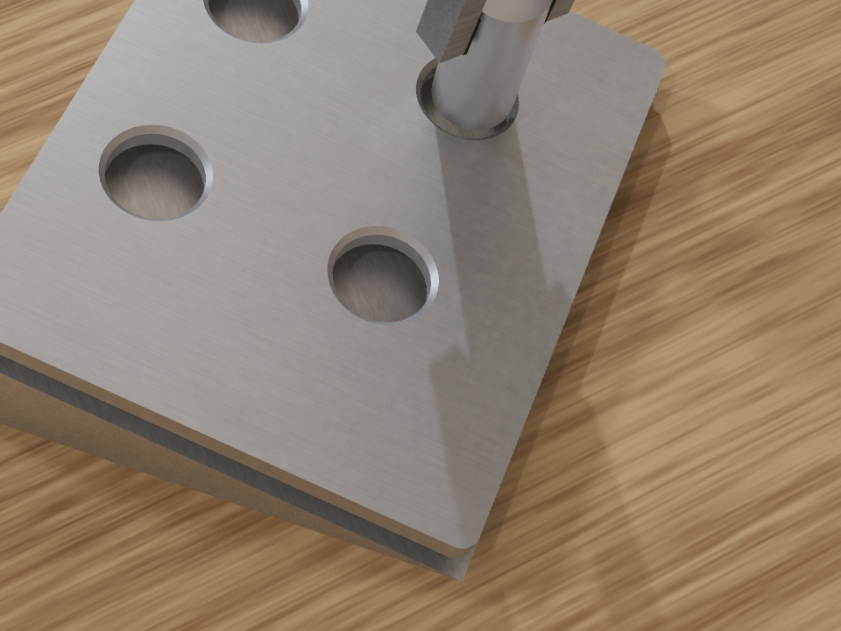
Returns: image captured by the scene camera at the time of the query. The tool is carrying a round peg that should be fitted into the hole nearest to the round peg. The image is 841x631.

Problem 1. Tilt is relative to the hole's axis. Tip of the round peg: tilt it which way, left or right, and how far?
2° to the left

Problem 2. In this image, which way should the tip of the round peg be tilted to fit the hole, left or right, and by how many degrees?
Left, 2 degrees

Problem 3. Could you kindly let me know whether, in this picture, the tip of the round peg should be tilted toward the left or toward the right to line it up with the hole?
The tip should be tilted toward the left.

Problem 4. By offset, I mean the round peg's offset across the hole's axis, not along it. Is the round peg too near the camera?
Yes

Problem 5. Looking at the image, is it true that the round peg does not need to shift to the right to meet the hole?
Yes

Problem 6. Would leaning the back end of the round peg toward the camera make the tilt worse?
Yes
